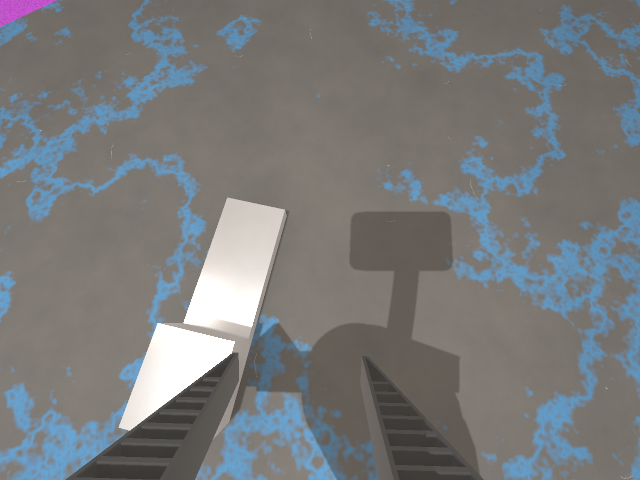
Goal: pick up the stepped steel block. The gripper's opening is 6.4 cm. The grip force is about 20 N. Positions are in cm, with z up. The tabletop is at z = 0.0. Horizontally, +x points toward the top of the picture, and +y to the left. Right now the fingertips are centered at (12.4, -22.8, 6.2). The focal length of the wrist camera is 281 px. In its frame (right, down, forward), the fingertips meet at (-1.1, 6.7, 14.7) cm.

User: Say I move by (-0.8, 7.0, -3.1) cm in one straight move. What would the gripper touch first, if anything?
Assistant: The stepped steel block

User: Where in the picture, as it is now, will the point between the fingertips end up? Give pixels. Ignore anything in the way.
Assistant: (190, 374)

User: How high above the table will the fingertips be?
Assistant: 3.0 cm
